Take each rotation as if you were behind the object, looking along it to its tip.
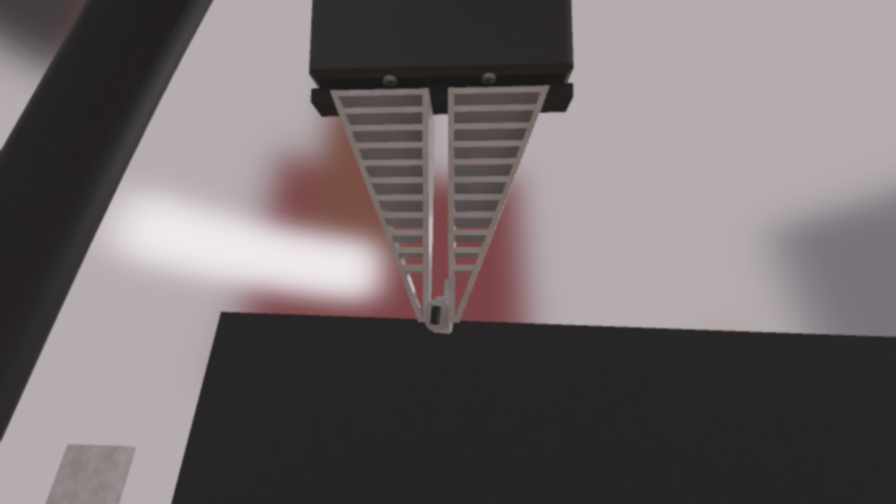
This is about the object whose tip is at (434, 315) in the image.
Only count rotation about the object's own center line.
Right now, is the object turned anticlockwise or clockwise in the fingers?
Anticlockwise
